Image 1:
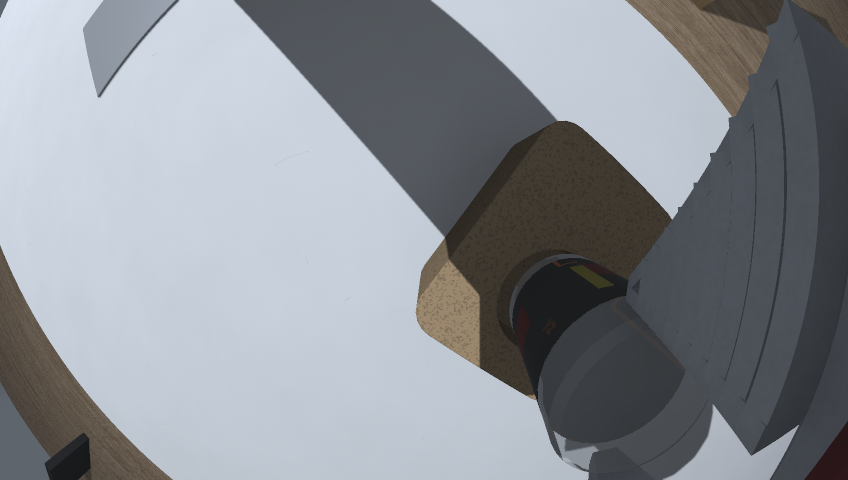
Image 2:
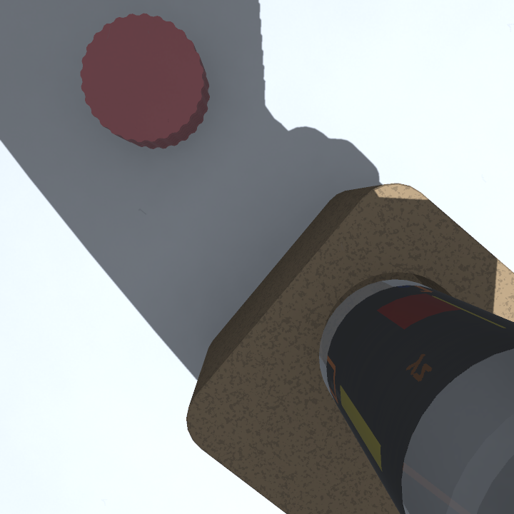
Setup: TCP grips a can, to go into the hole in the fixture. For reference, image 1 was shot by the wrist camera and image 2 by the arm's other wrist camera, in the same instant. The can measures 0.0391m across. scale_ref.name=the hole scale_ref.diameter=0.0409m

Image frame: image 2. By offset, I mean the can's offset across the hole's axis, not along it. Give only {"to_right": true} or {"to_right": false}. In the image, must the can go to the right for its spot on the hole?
{"to_right": true}
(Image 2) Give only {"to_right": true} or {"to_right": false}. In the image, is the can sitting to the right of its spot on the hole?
{"to_right": false}
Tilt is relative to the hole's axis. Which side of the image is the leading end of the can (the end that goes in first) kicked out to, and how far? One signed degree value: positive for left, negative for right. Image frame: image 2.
5°
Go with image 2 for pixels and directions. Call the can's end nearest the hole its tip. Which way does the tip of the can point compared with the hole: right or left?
Left
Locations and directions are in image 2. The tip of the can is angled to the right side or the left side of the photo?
It is angled to the left side.
